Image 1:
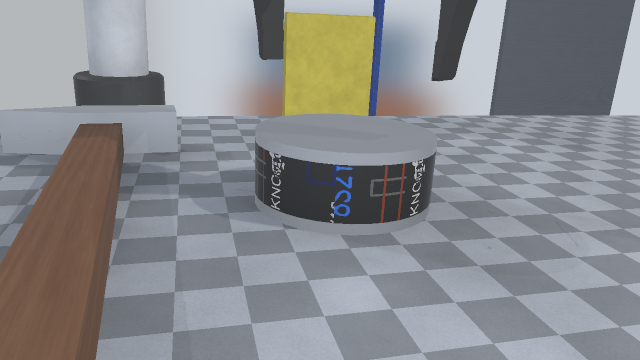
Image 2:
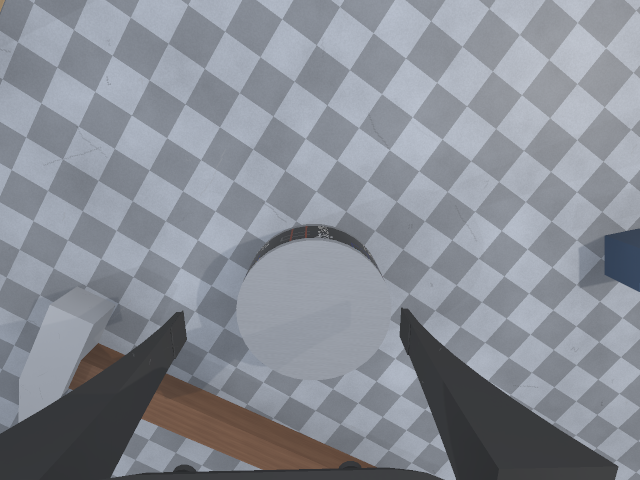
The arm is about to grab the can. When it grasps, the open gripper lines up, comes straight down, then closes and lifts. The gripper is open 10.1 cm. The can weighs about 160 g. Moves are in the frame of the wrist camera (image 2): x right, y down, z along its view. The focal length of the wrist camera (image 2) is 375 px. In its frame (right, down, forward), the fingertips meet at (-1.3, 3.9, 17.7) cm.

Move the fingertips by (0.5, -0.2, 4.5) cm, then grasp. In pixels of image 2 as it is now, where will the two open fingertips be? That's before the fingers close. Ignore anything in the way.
(221, 304) and (393, 302)

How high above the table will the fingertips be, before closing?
1.9 cm

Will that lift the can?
Yes.

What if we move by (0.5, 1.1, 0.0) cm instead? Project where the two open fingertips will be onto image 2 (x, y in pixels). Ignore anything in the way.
(196, 348) and (411, 345)

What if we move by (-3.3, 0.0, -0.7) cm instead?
(106, 328) and (330, 325)

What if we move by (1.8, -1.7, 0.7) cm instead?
(227, 286) and (434, 283)

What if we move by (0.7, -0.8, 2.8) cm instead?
(216, 298) and (401, 296)

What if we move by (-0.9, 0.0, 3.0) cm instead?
(189, 312) and (373, 310)

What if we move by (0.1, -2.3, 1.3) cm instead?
(196, 274) and (396, 271)
